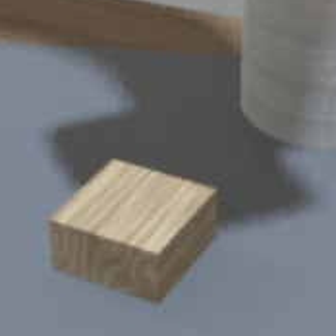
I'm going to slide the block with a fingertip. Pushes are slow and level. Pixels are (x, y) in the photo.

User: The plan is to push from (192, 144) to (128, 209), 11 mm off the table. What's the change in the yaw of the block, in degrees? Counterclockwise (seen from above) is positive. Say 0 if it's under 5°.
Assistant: 27
